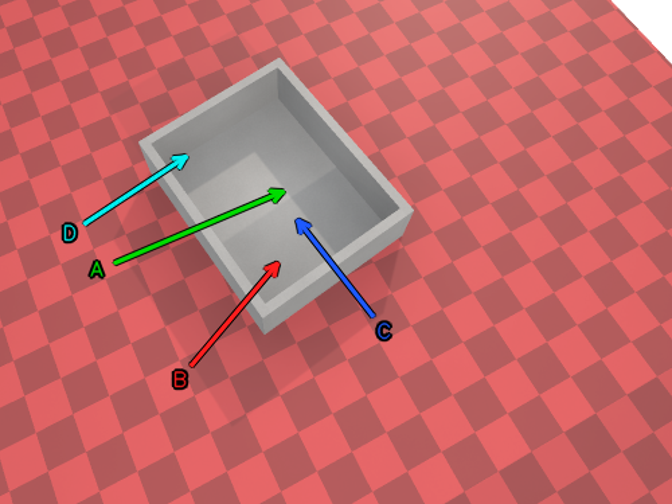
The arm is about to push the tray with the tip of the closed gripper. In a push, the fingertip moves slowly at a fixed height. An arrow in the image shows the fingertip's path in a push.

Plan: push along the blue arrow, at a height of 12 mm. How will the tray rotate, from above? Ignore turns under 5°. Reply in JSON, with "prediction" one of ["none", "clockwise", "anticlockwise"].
{"prediction": "none"}
